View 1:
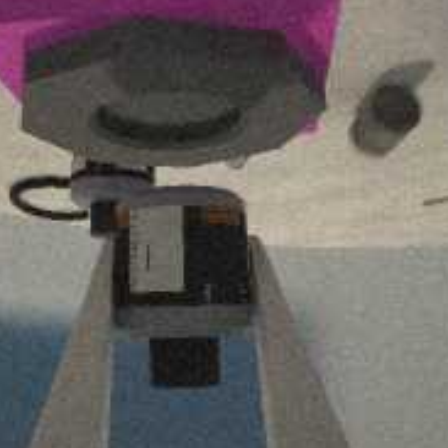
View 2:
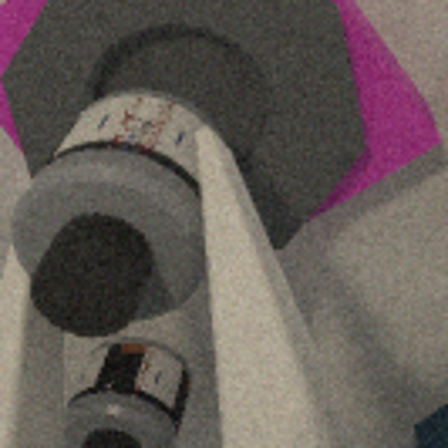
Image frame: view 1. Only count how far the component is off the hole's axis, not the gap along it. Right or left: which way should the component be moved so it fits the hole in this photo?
left
